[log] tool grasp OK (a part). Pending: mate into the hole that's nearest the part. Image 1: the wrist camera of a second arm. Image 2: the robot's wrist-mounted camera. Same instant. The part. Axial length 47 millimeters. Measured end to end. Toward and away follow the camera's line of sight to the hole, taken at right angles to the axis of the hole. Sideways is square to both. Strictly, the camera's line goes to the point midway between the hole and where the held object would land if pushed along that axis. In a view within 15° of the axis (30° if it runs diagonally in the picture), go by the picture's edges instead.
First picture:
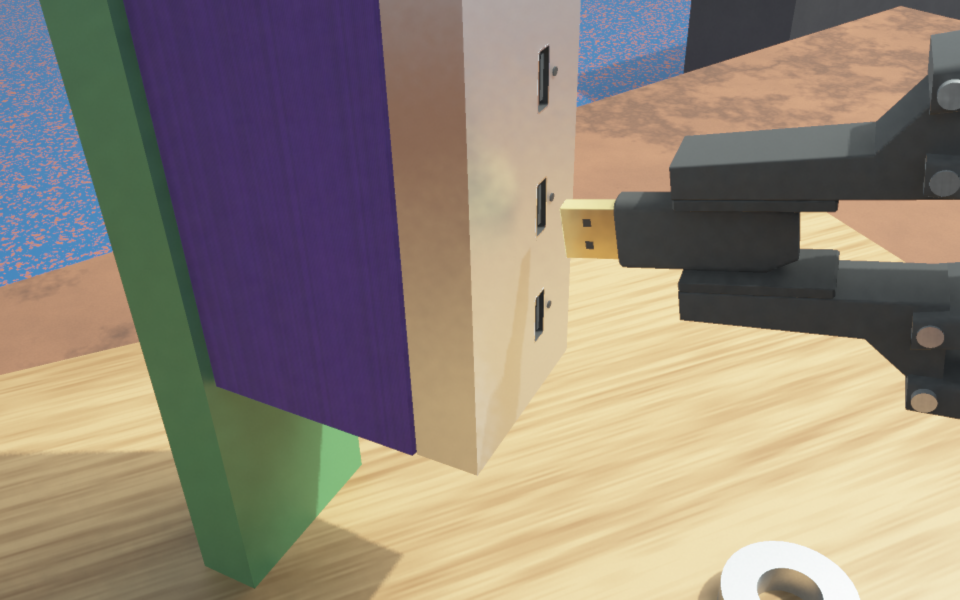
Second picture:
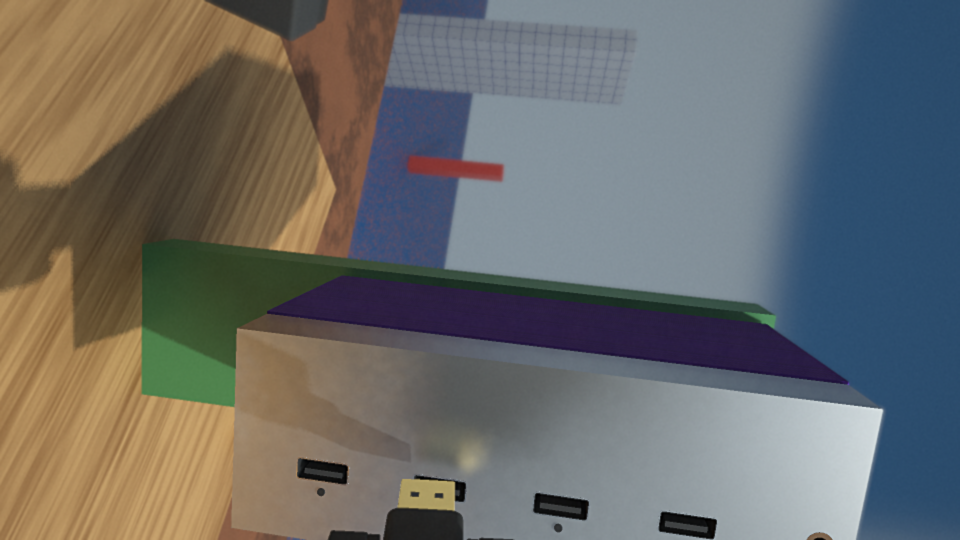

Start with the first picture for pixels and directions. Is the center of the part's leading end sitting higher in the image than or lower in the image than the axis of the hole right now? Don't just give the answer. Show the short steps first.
Tip at (565, 228), hole at (541, 207)
Gap along the axis ≈ 7.4 mm
Pushed straight in, it lands at (533, 221)
Its miss has a component of 15.6 px down in the image
Scale that way ≈ 4.58 px/mm
Offset = 15.6 / 4.58 = 3.4 mm
So: Lower
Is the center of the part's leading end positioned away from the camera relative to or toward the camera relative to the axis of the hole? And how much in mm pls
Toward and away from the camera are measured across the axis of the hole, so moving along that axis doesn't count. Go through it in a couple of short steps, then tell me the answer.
The first picture: tip at (565, 228), hole at (541, 207)
The second picture: tip at (427, 488), hole at (439, 488)
Let g be the gap along the axis, d the offset away from the first picture's camera, and s the offset downward in the first picture
s ≈ 3.4 mm
In the first picture it looks 6.1 mm out along the axis: 0.94 g + 0.35 d = 6.1
In the second picture it looks 0.8 mm out along the axis: 0.5 g + 0.83 d - 0.25 s = 0.8
Solving: g = 7.4 mm, d = -2.5 mm
So: Toward, 2.5 mm
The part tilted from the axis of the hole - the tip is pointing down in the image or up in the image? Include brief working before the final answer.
Tip at (565, 228)
30 mm back along its center line: (707, 231)
If it were straight, that would be at (703, 259)
The difference has a component of 28.3 px up in the image
At about 4.99 px/mm, that's 28.3 / 4.99 = 5.7 mm
Its rear end leans asin(5.7 / 30) = 11° that way, so its tip points down in the image
So: Down
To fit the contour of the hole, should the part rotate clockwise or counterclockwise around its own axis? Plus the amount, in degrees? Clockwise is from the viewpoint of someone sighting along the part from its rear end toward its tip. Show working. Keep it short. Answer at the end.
Across its tip, its midline runs from (562, 203) to (568, 253)
Matched to the hole, that would run from (562, 203) to (568, 253)
So it's rolled about 0°
So: 0°
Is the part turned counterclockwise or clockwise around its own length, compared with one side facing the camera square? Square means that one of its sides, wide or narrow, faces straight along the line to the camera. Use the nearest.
Counterclockwise
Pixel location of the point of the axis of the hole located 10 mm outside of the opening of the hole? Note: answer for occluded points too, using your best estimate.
(583, 216)
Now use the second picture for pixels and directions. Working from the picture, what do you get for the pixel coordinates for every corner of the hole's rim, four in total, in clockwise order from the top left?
(414, 474), (466, 482), (464, 502), (412, 494)
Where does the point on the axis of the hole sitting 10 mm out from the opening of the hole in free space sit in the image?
(431, 510)
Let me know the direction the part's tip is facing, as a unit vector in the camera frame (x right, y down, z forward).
[-0.04, -0.26, 0.96]
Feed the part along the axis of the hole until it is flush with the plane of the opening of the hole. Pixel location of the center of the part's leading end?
(433, 472)
